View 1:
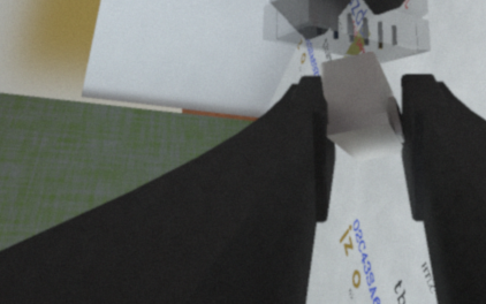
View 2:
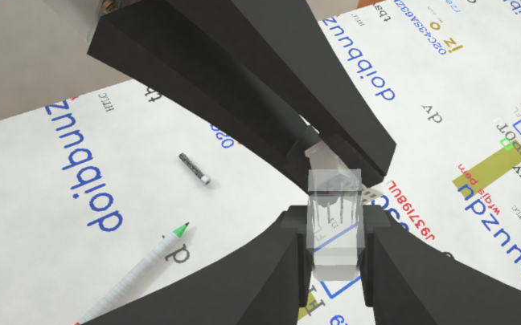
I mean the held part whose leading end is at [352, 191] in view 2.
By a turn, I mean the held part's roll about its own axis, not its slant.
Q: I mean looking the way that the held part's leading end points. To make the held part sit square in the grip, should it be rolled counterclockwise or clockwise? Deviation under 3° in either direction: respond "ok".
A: clockwise
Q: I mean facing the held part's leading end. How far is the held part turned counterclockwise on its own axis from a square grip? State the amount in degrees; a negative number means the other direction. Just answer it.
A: -9.8
